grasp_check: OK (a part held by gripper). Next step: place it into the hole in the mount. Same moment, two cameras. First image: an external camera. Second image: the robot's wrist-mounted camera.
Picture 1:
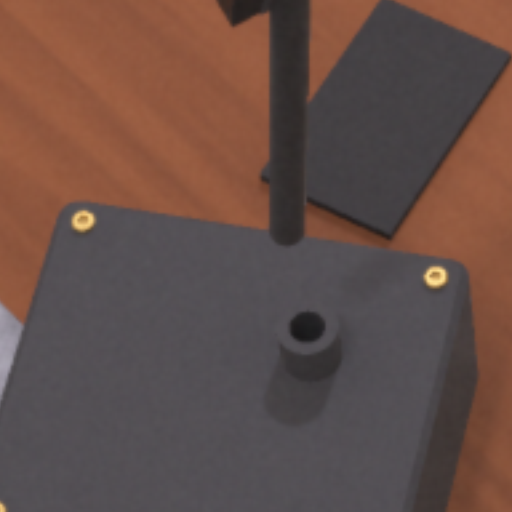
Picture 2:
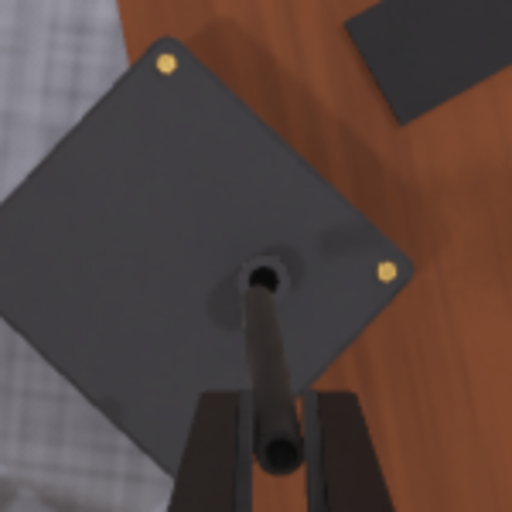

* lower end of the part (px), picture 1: x=287, y=229
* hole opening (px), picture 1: x=307, y=327
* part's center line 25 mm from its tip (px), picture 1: x=288, y=158
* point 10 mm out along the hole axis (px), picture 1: x=302, y=297
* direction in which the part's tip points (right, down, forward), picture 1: [-0.04, 0.43, 0.90]
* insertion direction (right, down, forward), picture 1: [0.05, 0.51, 0.86]
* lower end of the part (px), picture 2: x=257, y=301
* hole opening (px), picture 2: x=263, y=281
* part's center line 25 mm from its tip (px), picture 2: x=262, y=335
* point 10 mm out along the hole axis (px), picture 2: x=263, y=285
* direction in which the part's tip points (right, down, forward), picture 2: [-0.04, -0.04, 1.00]
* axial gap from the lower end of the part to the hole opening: 34 mm
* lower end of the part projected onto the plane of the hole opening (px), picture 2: x=258, y=285
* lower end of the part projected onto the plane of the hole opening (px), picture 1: x=304, y=332
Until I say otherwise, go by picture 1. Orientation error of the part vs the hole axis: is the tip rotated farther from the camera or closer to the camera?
farther
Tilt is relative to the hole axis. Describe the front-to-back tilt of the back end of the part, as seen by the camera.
Leaning toward the camera
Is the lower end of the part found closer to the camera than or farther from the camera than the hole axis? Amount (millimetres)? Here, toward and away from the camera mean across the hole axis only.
1 mm closer
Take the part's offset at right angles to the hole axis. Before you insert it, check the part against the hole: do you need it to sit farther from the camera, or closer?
Farther
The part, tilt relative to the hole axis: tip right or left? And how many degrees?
5° left
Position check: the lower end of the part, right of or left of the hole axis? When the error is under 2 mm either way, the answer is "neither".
neither
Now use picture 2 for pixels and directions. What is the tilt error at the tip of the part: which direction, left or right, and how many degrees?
Left, 2°
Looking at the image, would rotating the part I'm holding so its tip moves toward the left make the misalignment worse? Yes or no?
Yes
